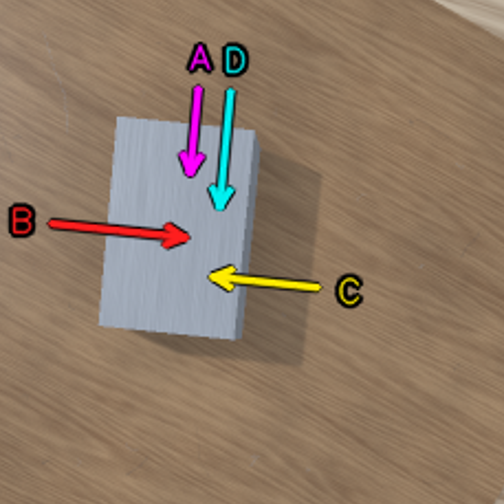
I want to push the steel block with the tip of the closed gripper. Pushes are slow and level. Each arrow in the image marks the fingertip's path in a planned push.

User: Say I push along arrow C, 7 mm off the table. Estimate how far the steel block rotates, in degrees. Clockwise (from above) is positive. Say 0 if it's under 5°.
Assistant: 23
